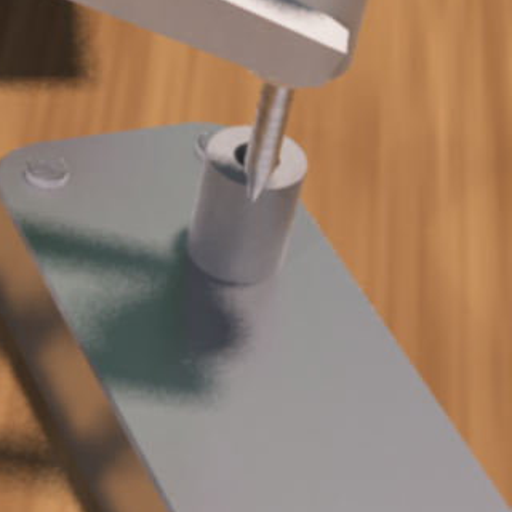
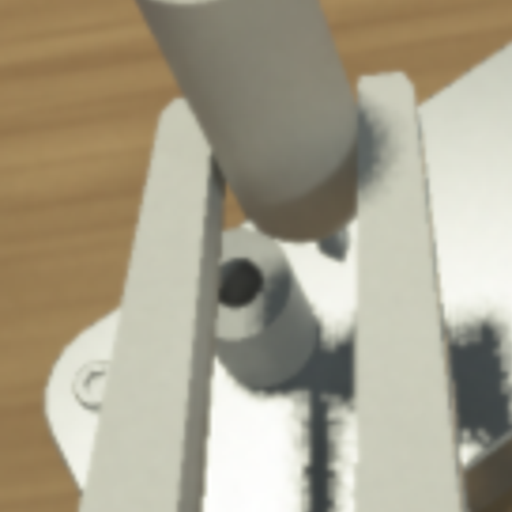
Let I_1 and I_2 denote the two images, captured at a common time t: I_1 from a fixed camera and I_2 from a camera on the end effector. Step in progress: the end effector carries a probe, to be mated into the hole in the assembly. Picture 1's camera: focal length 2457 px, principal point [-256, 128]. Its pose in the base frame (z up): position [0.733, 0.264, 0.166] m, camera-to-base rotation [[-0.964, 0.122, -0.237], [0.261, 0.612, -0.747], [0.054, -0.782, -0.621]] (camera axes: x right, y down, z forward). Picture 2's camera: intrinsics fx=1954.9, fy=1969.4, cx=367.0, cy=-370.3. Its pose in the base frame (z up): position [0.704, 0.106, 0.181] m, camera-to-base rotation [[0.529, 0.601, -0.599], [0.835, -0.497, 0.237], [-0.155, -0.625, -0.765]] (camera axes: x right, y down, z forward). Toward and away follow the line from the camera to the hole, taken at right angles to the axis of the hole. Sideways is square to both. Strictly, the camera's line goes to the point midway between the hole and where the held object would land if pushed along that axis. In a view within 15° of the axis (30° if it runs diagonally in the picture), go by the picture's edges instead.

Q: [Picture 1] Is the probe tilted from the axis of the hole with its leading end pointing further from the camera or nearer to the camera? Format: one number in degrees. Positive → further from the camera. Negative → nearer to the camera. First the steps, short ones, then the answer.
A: Leading end at [251, 200]
10 mm back along its center line: [272, 112]
If it were straight, that would be at [272, 112]
The difference has a component of 0.0 px further from the camera
At about 6.85 px/mm, that's 0.0 / 6.85 = 0.0 mm
Its top leans asin(0.0 / 10) = 0° that way
So: 0

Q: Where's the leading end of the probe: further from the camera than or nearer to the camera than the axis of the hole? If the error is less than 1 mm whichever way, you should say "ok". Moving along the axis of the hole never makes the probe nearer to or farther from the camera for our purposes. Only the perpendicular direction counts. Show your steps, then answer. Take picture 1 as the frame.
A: Picture 1: leading end at [251, 200], hole at [257, 156]
Picture 2: leading end at [342, 261], hole at [237, 282]
Let g be the gap along the axis, d the offset away from picture 1's camera, and s the offset to the right in picture 1
s ≈ 0.4 mm
In picture 1 it looks -3.9 mm out along the axis: 0.8 g + 0.61 d = -3.9
In picture 2 it looks 8.1 mm across the axis (right is positive): -0.86 d + 0.51 s = 8.1
Solving: g = 2.1 mm, d = -9.2 mm
So: Nearer

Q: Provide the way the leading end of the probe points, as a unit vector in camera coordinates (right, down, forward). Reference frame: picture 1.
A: [-0.05, 0.78, 0.62]

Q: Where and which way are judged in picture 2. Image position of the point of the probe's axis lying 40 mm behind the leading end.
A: [241, 27]

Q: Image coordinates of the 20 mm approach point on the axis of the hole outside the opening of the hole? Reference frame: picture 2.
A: [182, 182]

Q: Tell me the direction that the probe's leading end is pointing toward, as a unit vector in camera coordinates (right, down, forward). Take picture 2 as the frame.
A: [0.16, 0.63, 0.76]

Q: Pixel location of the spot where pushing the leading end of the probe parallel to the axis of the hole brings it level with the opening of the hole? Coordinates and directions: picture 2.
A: [346, 271]

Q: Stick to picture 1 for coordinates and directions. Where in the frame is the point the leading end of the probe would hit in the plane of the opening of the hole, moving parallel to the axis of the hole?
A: [247, 218]
